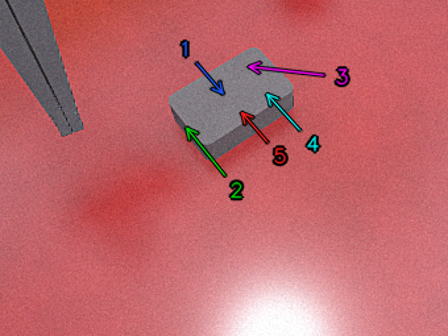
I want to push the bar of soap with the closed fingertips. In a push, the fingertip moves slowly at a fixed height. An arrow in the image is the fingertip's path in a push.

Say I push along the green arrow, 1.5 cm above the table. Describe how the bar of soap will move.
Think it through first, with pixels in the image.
The push goes from [224, 175] to [186, 128].
In the image, it goes mostly up.
The center of mass is at [232, 102].
The push's line passes left of the center of mass.
Pushing up, left of the center of mass, turns it clockwise.
Answer: It slides, and turns clockwise by about 35° (seen from above).
